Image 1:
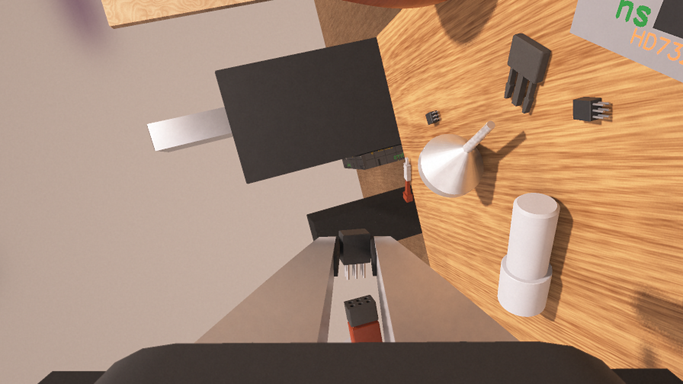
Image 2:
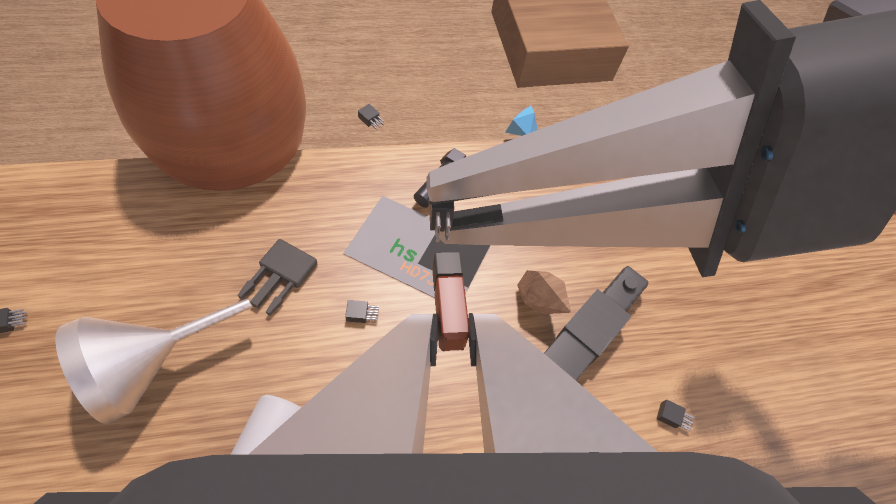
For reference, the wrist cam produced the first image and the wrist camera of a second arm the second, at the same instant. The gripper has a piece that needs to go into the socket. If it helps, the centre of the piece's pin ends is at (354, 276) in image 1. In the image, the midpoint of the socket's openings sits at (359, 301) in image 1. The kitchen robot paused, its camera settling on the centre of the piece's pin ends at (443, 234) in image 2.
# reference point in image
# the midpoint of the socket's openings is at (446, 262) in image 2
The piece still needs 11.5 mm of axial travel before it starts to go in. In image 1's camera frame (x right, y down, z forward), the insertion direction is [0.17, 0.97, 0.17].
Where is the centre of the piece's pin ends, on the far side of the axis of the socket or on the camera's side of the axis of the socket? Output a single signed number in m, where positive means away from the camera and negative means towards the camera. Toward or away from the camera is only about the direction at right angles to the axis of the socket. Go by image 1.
0.0000
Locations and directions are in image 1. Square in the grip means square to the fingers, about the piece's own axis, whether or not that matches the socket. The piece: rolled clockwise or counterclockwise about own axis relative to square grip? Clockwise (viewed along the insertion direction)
counterclockwise
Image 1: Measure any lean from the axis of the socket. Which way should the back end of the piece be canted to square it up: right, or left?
It should be canted left.
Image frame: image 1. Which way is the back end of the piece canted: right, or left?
It's canted right.
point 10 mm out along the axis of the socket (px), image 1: (355, 280)
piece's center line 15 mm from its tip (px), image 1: (354, 242)
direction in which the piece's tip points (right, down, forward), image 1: [0.01, 0.98, 0.18]
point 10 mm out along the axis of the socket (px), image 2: (443, 237)
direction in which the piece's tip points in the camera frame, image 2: [0.07, 0.75, -0.65]
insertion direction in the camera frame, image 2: [0.10, 0.84, -0.53]
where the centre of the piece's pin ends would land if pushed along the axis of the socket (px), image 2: (445, 262)
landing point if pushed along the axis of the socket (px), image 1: (359, 301)
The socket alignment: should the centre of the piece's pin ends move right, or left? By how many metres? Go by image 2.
0.0000 m
